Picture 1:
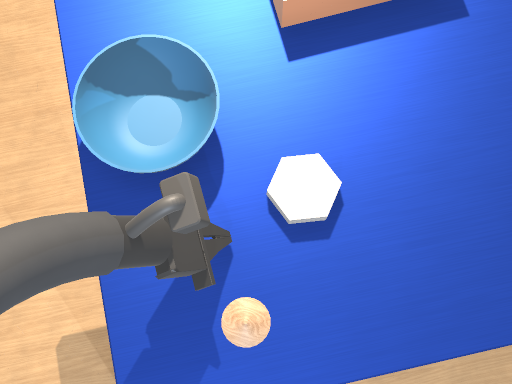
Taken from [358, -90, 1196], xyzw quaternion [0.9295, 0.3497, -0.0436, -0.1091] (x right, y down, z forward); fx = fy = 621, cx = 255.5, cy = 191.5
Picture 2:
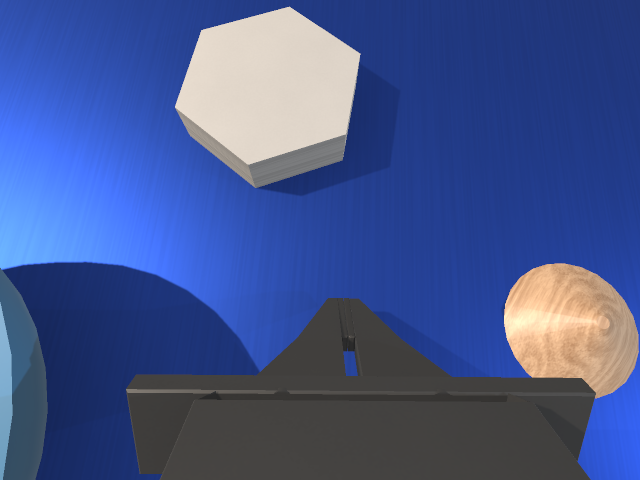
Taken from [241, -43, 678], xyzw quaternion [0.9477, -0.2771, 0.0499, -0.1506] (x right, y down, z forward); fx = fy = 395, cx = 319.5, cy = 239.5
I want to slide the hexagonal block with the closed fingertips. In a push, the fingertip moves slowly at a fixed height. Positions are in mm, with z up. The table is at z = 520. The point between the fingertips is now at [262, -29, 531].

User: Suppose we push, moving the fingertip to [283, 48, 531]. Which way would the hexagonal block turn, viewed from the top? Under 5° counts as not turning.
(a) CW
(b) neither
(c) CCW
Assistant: b

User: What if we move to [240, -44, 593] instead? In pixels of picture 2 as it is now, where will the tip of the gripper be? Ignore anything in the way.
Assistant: [314, 375]

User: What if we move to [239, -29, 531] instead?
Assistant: [290, 338]
